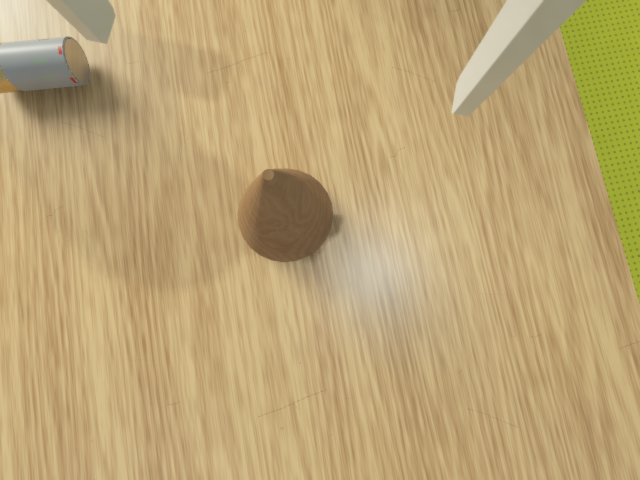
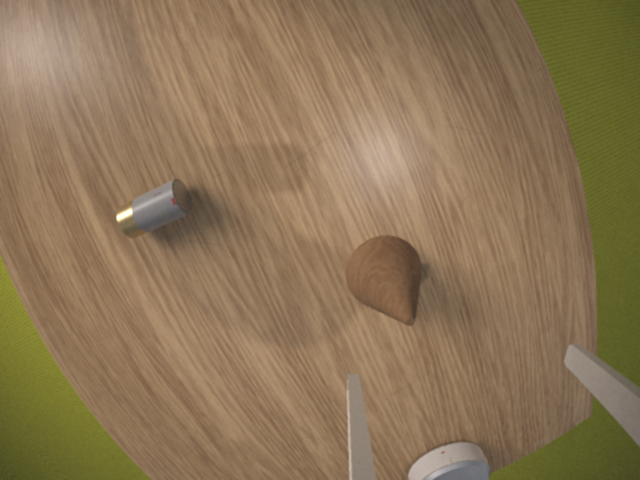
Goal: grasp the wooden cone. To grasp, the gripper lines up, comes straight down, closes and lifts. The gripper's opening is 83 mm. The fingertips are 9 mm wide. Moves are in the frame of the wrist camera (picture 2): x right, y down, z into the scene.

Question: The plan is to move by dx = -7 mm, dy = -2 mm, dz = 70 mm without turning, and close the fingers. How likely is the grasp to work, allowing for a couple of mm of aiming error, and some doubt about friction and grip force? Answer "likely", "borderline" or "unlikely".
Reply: borderline
